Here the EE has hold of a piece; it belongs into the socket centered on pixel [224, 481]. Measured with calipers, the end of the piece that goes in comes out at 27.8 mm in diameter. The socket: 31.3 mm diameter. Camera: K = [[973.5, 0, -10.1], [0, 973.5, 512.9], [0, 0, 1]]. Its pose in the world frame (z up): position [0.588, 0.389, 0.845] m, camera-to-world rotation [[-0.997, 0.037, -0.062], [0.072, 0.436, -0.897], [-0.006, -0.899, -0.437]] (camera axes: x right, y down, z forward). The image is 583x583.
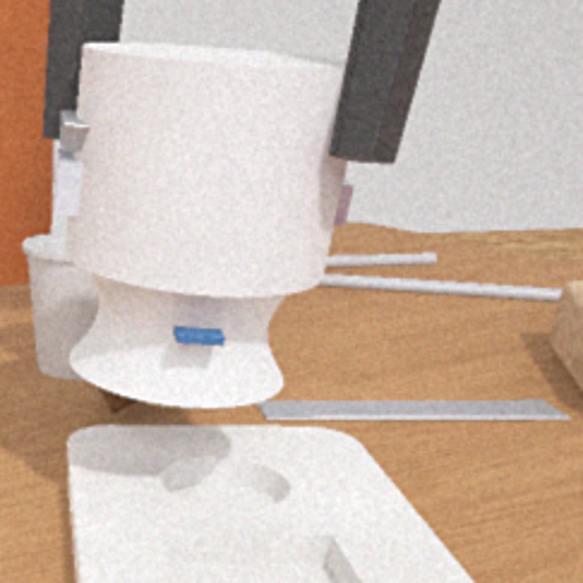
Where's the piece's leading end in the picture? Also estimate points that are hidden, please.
(170, 394)

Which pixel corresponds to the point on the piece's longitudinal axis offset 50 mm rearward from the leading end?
(203, 181)

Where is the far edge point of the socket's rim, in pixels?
(225, 457)

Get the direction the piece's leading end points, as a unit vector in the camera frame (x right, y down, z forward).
[-0.06, 0.88, 0.48]

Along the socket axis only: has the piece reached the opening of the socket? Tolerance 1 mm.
no

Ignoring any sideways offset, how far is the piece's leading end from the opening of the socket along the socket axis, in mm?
19.0 mm

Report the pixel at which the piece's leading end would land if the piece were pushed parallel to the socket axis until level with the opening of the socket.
(164, 466)

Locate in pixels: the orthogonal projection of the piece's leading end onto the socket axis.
(232, 407)

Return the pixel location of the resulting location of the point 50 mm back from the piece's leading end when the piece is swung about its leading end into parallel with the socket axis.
(187, 179)

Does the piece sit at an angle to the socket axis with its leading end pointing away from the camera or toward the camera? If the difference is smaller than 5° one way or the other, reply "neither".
neither

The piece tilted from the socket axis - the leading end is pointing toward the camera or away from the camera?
away

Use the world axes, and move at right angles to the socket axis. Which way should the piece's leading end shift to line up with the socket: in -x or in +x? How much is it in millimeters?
-x, 12.2 mm

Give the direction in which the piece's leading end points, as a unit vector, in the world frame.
[0.06, -0.05, -1.00]

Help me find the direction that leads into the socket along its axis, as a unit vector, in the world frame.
[0.00, 0.00, -1.00]

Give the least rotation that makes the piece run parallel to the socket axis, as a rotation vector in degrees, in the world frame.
[3, 3, 0]

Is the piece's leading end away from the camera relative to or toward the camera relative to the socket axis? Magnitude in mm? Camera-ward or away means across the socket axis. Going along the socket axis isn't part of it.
away, 6.7 mm

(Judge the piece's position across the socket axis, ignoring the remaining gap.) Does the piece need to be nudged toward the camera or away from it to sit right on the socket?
Toward it

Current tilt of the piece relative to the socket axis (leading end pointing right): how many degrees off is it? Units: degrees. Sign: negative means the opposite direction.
-4
